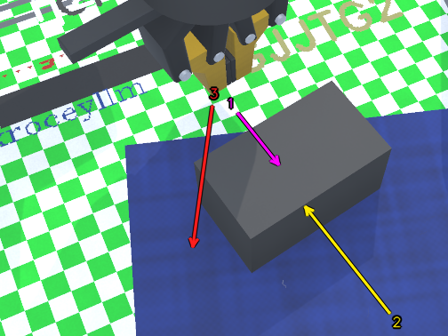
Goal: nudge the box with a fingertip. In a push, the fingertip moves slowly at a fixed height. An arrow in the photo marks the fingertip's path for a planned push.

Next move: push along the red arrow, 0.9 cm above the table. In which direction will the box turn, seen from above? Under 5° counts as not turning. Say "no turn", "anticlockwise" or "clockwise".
anticlockwise
